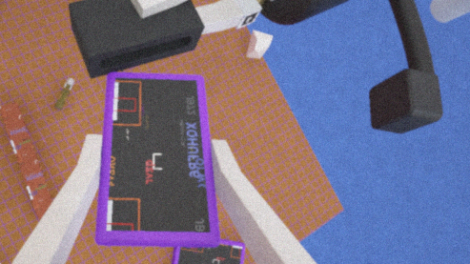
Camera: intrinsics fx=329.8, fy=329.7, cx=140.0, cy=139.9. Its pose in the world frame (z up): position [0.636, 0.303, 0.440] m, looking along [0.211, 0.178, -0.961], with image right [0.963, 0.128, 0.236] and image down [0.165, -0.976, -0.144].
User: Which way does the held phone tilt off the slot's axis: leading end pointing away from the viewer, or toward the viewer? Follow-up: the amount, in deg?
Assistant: 17° away
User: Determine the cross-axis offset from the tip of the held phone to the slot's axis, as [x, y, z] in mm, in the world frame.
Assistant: [-0.7, 0.6, 4.1]
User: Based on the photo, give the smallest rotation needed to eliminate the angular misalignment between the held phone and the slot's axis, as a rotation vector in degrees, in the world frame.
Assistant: [5, 8, 22]
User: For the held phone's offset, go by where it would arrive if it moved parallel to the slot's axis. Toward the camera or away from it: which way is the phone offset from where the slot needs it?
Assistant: Away
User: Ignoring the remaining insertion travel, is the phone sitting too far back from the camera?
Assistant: Yes.
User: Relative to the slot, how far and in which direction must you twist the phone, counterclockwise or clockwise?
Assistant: Twist it 2° clockwise.
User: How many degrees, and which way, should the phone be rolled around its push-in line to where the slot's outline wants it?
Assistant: 2° clockwise.
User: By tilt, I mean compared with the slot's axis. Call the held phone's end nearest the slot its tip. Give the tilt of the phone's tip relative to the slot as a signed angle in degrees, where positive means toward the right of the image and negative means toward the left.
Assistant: +18°
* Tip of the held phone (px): (155, 78)
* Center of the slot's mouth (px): (146, 53)
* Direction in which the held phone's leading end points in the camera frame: [0.01, -0.88, 0.47]
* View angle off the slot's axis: 61°
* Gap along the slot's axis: 15.8 mm
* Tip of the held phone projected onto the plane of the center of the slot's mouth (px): (146, 57)
